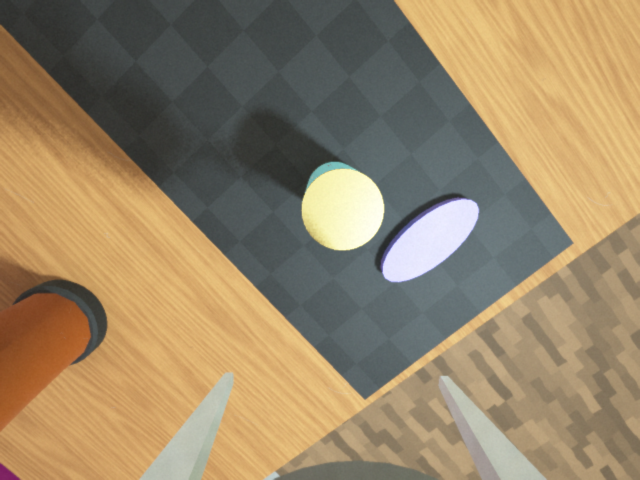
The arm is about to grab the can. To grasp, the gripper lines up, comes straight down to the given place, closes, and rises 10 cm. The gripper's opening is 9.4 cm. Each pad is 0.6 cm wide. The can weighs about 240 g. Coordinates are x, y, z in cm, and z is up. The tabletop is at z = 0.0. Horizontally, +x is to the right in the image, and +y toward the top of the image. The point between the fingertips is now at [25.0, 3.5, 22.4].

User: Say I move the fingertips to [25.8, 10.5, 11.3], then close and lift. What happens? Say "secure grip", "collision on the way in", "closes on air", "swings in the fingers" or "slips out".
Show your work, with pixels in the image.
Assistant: Open fingertips: [275, 194] and [410, 196]
Their height above the table: 11.3 cm
Way in: clear.
The fingers overlap it by 2.1 cm from their tips.
Width at the pads: 5.2 cm
Once gripped, the pads press on it about 5° from head-on.
Weight: about 240 g
Center of mass: [337, 197], 0.8 cm horizontally from the middle of where it's gripped
The pads can hold that.
Answer: secure grip
